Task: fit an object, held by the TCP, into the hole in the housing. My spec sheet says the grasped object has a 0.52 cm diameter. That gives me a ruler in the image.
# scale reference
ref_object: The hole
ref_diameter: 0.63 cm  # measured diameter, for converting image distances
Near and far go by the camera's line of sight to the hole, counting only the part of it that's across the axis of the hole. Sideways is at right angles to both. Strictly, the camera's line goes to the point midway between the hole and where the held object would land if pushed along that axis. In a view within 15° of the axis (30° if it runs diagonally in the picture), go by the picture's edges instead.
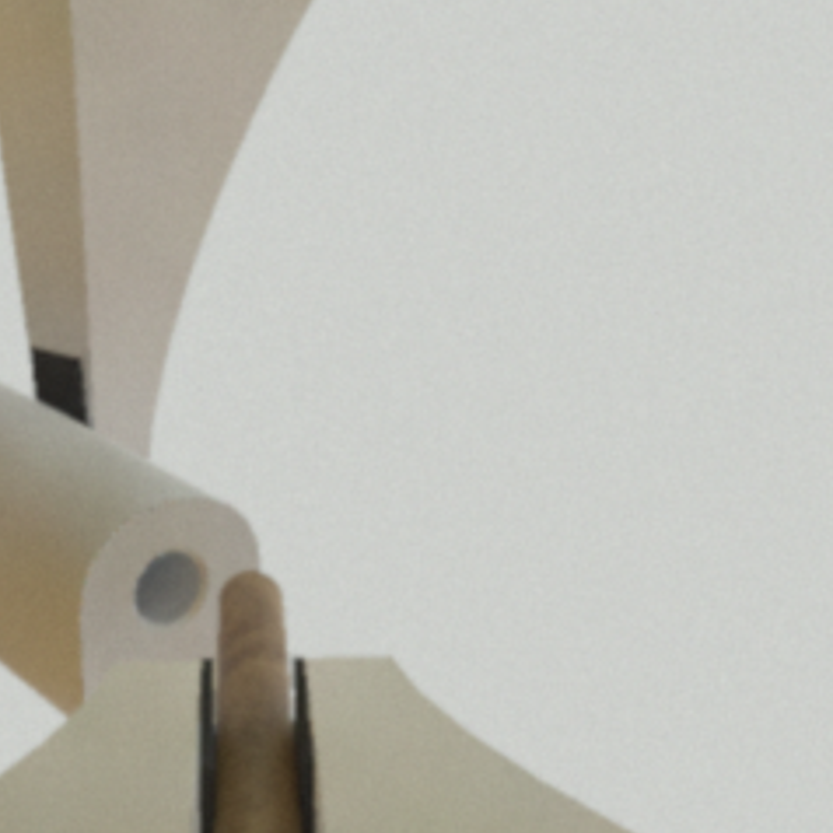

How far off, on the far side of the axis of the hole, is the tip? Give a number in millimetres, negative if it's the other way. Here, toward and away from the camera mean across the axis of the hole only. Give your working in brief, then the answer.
Tip at [251, 601], hole at [171, 590]
Gap along the axis ≈ 5.3 mm
Pushed straight in, it lands at [213, 578]
Its miss has a component of 30.2 px further from the camera
Scale that way ≈ 9.58 px/mm
Offset = 30.2 / 9.58 = 3.2 mm
Final answer: 3.2

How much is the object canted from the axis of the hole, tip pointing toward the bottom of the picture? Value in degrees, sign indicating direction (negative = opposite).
-19

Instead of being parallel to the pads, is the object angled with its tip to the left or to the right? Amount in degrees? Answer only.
0°

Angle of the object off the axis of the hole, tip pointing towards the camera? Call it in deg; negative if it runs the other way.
-29

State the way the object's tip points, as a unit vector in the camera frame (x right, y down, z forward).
[0.00, -0.25, 0.97]

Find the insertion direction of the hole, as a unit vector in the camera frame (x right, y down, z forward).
[-0.56, -0.23, 0.79]

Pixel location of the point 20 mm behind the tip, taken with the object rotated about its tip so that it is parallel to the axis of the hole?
[415, 699]

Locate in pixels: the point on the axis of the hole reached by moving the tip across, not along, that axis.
[207, 613]

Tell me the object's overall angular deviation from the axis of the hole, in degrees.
34
